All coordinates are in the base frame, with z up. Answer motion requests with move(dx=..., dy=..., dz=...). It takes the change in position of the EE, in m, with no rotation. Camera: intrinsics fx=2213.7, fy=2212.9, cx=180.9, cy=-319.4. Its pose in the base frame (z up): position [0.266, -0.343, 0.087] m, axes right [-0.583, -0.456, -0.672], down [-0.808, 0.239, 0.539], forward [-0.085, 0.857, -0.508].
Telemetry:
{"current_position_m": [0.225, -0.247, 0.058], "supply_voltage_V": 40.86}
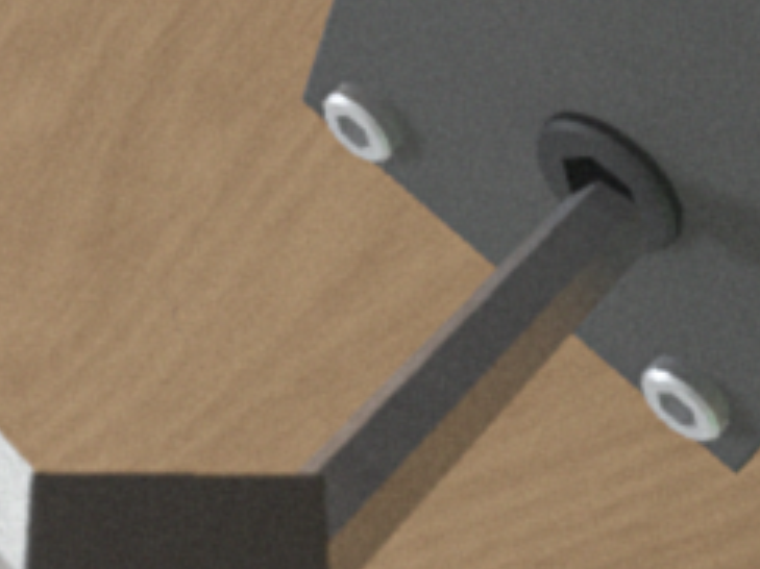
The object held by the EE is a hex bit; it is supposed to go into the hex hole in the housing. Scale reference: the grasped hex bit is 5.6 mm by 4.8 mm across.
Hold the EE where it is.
move(dx=0.000, dy=0.000, dz=0.000)
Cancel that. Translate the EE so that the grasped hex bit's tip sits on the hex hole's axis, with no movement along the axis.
move(dx=0.001, dy=0.003, dz=0.000)
